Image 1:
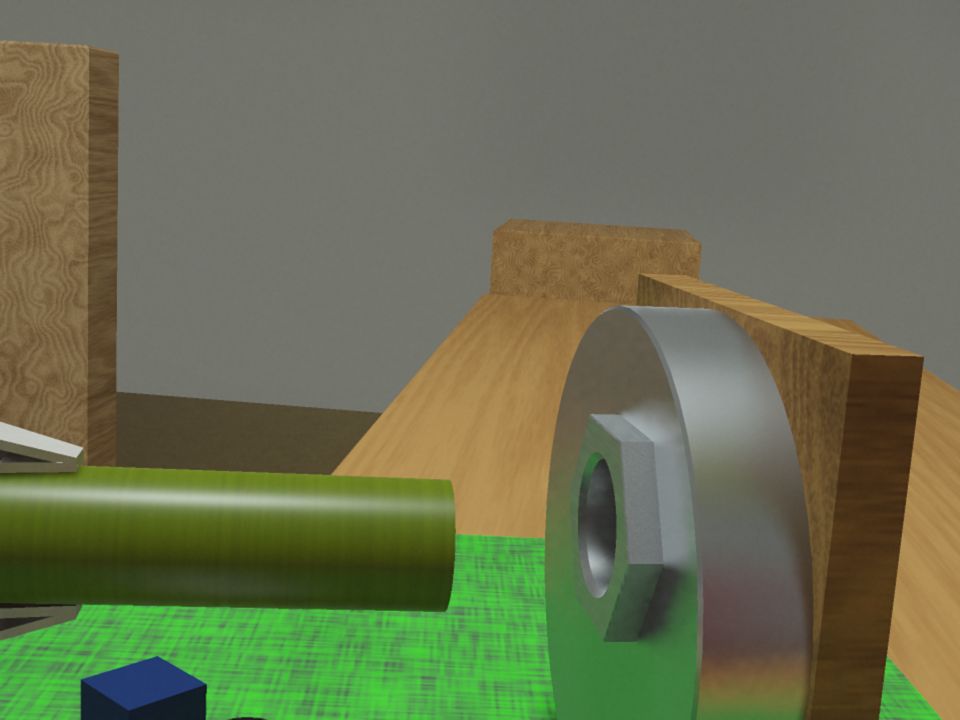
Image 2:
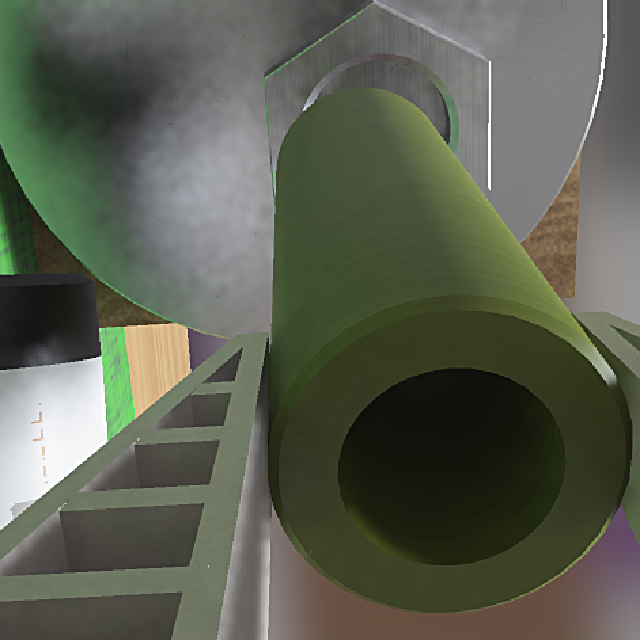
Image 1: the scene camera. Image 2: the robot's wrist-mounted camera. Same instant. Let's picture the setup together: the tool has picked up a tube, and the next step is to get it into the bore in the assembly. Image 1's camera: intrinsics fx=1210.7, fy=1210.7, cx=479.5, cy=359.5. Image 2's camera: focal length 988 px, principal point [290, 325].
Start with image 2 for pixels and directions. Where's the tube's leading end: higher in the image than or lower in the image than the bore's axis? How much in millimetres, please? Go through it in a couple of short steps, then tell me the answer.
Tip at [360, 173], bore at [379, 135]
Gap along the axis ≈ 43.2 mm
Pushed straight in, it lands at [351, 130]
Its miss has a component of 4.6 px toward the top of the picture
Scale that way ≈ 3.8 px/mm
Offset = 4.6 / 3.8 = 1.2 mm
So: higher, 1.2 mm
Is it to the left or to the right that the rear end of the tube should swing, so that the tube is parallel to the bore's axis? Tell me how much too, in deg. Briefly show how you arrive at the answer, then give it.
Tip at [360, 173]
50 mm back along its center line: [381, 241]
If it were straight, that would be at [376, 248]
The difference has a component of 4.9 px to the right
At about 5.74 px/mm, that's 4.9 / 5.74 = 0.9 mm
Its rear end leans asin(0.9 / 50) = 1° that way, so its tip points to the left
So: left, 1°
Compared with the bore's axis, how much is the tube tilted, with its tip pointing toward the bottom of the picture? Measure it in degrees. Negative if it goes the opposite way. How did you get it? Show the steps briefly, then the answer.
Tip at [360, 173]
50 mm back along its center line: [381, 241]
If it were straight, that would be at [376, 248]
The difference has a component of 6.6 px toward the top of the picture
At about 5.43 px/mm, that's 6.6 / 5.43 = 1.2 mm
Its rear end leans asin(1.2 / 50) = 1° that way, so its tip points toward the bottom of the picture
So: +1
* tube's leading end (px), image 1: [446, 545]
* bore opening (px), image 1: [596, 524]
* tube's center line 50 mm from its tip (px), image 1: [269, 540]
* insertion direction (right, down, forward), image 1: [0.98, 0.03, 0.17]
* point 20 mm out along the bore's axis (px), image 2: [384, 153]
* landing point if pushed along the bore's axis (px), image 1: [592, 545]
